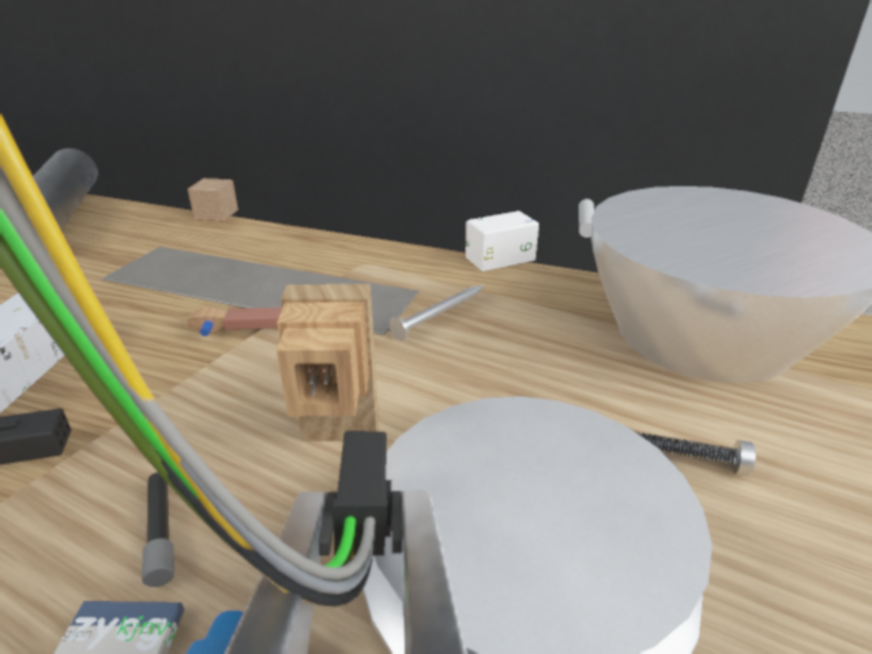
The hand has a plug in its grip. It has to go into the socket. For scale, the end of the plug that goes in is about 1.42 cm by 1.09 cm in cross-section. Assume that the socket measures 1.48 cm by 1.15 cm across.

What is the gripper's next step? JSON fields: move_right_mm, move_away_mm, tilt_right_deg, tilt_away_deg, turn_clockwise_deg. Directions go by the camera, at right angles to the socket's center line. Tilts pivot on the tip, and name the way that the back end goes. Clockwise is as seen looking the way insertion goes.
{"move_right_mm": -15.9, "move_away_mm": -1.8, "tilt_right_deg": -2, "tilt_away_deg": 3, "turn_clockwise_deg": -4}

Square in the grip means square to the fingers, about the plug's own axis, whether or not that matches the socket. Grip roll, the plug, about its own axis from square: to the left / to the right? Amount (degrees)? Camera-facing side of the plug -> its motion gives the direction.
right, 2.3°
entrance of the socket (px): (317, 384)
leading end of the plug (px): (365, 451)
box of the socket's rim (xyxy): [293, 362, 339, 404]
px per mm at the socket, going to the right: 3.6
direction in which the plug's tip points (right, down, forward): [-0.06, -0.49, 0.87]
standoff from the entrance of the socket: 21.8 mm
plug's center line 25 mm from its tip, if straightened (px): (355, 531)
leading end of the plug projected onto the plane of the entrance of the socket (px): (371, 398)
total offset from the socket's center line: 16.0 mm
